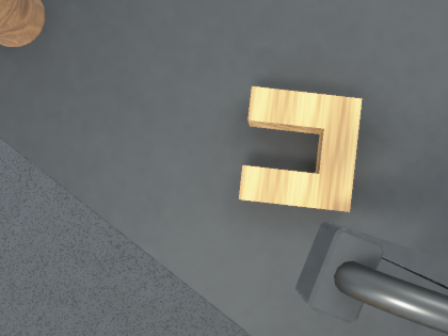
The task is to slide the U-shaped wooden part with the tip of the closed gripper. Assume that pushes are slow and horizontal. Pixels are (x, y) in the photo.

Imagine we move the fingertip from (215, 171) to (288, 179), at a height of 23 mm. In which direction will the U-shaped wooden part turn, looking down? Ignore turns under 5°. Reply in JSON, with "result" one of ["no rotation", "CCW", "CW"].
{"result": "CCW"}
